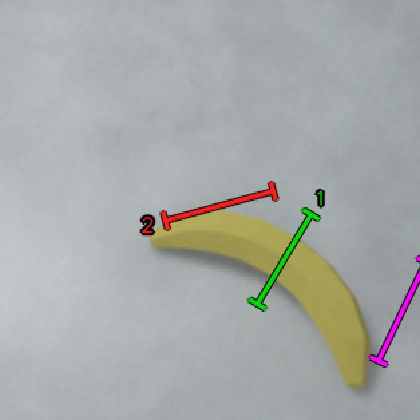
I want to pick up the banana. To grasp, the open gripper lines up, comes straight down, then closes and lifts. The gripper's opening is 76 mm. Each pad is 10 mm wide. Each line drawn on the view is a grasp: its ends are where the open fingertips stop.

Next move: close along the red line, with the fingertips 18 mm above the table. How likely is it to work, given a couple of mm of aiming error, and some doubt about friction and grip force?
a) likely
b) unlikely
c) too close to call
b
